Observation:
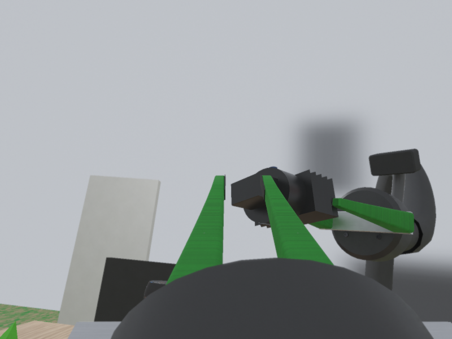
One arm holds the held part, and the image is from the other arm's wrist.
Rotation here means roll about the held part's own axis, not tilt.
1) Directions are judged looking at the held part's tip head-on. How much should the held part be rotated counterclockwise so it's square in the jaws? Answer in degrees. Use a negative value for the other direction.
-12.2
